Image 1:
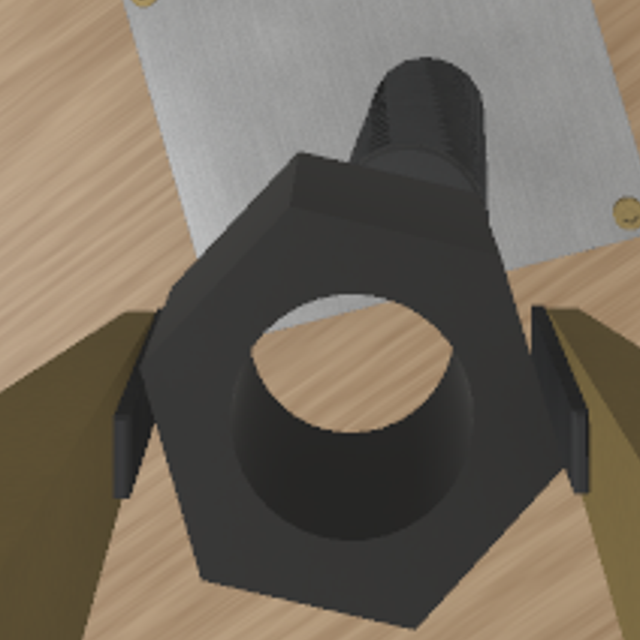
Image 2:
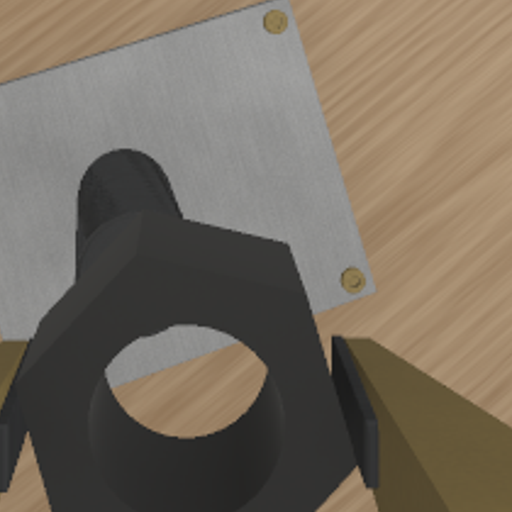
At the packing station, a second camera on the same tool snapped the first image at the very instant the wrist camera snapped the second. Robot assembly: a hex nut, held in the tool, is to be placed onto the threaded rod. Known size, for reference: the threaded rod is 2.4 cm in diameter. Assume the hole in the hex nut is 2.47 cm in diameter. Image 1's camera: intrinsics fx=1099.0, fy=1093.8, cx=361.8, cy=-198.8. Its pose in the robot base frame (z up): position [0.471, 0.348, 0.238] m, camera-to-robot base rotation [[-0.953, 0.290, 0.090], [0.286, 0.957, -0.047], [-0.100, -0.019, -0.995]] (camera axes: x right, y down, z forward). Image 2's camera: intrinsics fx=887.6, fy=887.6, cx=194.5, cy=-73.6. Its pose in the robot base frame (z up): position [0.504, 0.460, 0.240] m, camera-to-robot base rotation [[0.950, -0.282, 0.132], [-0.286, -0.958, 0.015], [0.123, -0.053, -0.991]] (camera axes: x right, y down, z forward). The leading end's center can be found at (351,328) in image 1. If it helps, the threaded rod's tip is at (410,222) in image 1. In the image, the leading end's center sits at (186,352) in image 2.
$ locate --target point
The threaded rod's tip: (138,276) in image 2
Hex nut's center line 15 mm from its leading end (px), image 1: (352,390)
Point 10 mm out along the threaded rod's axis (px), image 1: (406,247)
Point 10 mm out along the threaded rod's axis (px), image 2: (141,295)
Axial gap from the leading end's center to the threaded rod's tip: 34.9 mm
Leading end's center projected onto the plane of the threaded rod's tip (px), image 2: (165,274)
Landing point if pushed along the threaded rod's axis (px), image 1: (376,222)
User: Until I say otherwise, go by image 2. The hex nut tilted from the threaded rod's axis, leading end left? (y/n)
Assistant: No
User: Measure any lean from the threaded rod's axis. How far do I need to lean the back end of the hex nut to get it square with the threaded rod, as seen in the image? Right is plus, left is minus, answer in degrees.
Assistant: 6.4°
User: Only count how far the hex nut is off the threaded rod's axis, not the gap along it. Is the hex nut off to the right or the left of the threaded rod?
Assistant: It's off to the right.
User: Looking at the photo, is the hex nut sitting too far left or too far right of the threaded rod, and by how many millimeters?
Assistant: Too far right, 5.0 mm
